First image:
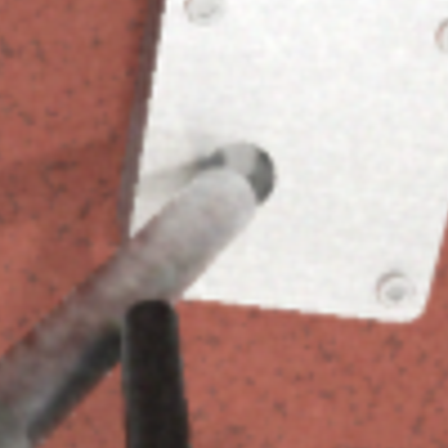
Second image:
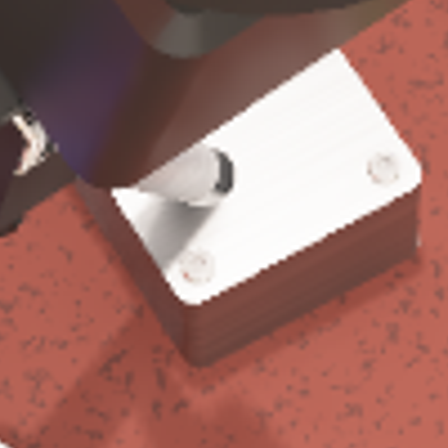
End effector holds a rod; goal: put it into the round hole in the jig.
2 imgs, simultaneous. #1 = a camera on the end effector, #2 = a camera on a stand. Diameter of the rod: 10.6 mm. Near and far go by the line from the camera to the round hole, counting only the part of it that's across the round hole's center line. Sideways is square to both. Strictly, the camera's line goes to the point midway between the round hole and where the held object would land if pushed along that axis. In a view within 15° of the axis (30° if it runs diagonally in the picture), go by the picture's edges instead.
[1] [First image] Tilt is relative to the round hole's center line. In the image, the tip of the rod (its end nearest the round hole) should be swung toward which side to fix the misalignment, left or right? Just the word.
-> left
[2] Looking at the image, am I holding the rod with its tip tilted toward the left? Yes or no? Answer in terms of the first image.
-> No
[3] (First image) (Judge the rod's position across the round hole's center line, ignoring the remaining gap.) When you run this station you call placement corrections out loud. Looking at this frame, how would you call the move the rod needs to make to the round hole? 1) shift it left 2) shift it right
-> 2
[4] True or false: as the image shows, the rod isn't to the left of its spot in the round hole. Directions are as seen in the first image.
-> False
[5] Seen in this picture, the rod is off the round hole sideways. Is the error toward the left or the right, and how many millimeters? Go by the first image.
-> Toward the left, 3.2 mm
